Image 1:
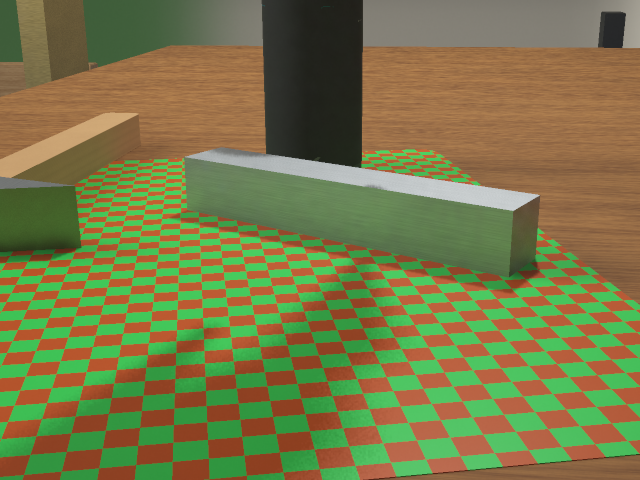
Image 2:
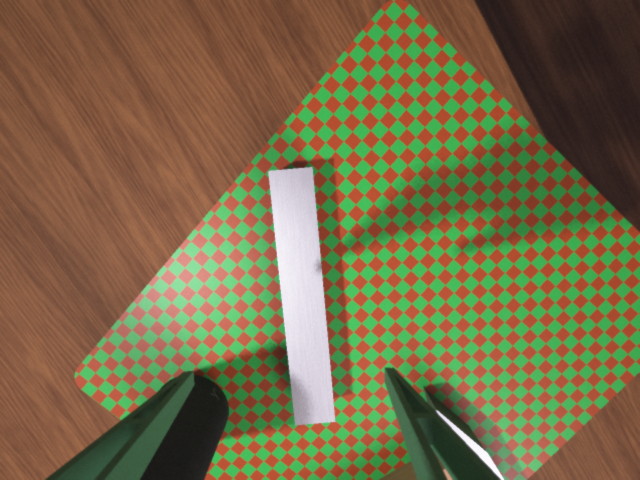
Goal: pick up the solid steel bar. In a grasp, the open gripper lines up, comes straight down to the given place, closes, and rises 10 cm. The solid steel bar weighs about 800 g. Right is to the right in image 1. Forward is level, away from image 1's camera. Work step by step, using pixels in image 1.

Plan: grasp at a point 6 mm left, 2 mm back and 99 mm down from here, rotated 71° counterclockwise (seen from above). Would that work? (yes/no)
Open fingertips: [294, 189] and [379, 226]
Their height above the table: 11 mm
Way in: a finger hits the solid steel bar at [293, 158].
Answer: no
